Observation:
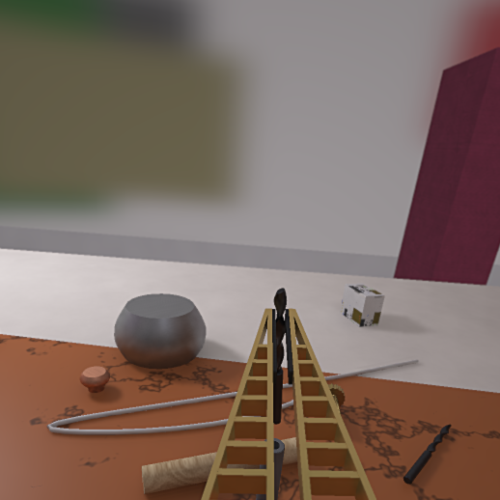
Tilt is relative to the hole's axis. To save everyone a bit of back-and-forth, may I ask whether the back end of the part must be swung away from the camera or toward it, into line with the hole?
Away

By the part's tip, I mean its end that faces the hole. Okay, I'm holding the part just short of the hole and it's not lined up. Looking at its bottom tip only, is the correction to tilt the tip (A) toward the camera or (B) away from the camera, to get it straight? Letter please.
A

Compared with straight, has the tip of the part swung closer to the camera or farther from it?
farther

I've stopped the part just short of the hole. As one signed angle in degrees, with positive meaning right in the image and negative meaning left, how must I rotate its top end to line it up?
3°

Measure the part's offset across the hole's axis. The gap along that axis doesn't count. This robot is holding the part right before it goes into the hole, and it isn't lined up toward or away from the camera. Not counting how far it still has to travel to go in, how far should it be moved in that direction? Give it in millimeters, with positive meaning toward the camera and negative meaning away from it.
+3 mm

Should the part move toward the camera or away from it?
toward

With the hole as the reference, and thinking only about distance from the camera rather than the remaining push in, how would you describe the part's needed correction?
Closer to the camera
